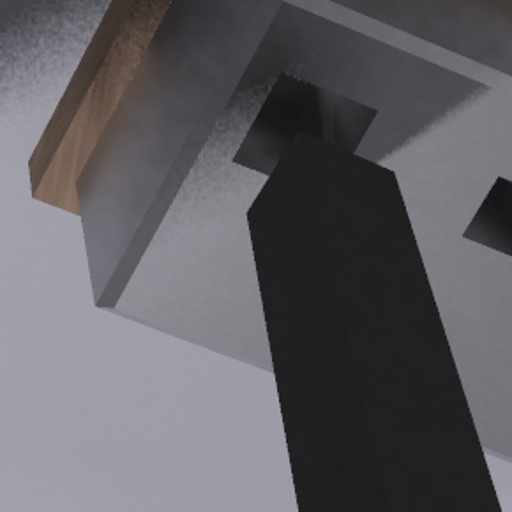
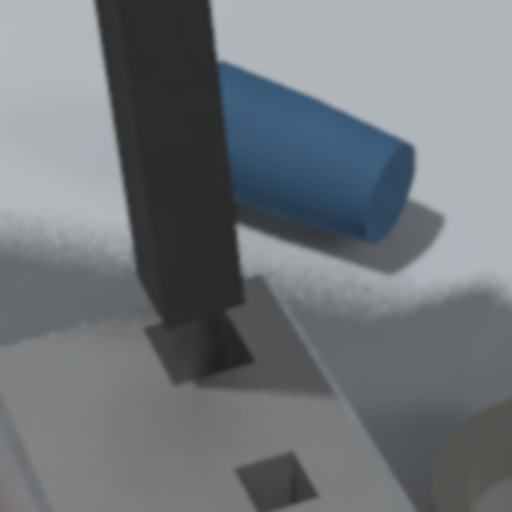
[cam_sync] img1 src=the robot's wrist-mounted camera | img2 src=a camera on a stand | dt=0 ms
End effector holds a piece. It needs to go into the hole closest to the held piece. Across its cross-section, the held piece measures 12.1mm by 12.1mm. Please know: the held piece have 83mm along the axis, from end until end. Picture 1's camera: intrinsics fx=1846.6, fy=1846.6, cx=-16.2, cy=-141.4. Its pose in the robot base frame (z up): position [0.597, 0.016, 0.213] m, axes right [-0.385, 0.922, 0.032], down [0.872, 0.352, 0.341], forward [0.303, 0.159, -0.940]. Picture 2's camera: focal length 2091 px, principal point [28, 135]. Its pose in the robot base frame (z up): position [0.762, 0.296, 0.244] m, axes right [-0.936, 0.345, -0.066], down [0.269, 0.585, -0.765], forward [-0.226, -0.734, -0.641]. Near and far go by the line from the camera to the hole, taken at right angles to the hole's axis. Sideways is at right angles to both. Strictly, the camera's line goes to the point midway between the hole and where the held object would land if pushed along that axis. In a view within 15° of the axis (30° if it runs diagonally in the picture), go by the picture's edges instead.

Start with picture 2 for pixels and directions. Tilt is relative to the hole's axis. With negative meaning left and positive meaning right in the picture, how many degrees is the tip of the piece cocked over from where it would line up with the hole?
4.7°
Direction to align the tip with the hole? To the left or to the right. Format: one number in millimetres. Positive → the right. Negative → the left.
+1.0
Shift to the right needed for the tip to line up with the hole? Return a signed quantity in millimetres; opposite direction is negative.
+1.0
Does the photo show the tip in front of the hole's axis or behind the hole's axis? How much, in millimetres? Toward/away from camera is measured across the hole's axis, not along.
In front, 0.3 mm
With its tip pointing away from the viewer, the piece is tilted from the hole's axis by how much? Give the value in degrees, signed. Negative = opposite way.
-0.5
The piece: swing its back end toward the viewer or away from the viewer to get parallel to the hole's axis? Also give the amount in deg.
Toward, 0.5°
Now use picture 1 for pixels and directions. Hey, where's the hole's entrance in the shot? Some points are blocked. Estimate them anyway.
[304, 136]
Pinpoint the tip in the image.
[319, 192]
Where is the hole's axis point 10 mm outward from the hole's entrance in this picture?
[322, 178]
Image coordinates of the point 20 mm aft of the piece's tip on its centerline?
[346, 301]
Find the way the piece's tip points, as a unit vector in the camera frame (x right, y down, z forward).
[0.03, -0.39, 0.92]
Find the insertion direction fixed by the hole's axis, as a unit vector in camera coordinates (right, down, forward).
[-0.03, -0.34, 0.94]
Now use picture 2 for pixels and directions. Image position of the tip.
[190, 290]
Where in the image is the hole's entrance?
[198, 345]
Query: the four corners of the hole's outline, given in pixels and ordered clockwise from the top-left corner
[142, 328], [222, 304], [256, 362], [174, 386]
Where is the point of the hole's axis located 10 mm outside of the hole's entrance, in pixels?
[197, 296]
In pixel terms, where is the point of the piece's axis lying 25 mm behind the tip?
[172, 158]
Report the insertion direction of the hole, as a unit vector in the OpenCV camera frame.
[0.07, 0.77, 0.64]
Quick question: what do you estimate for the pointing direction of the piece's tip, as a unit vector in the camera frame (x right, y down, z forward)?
[0.15, 0.77, 0.63]
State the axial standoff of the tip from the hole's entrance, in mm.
11.5 mm
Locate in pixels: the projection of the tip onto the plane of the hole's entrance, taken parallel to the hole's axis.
[192, 346]
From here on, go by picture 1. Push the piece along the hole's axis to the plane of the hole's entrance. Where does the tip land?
[300, 142]
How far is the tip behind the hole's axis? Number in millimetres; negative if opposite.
+0.6
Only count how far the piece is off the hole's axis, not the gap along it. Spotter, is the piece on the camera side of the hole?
No
